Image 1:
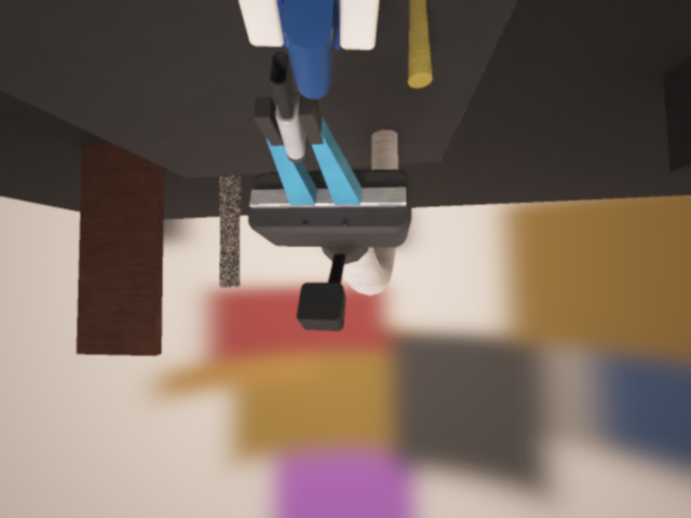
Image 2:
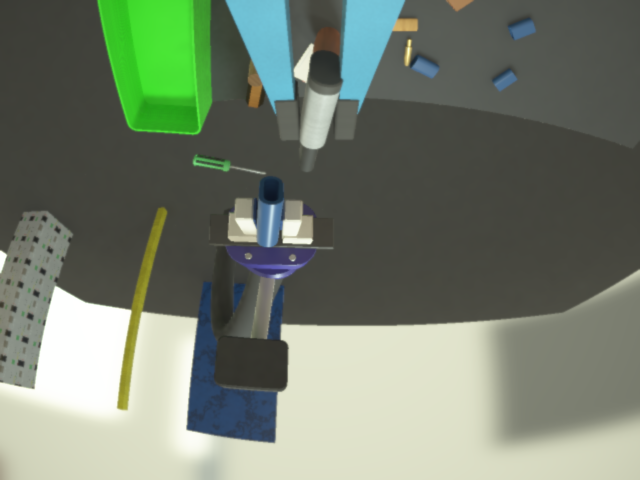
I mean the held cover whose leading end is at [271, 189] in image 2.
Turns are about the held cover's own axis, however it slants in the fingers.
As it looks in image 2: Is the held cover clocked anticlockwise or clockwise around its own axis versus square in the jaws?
anticlockwise
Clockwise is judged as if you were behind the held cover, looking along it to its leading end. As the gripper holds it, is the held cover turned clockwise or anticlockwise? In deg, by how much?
3° clockwise
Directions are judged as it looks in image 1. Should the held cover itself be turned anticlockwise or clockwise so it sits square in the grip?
anticlockwise
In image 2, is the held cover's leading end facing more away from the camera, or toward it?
toward
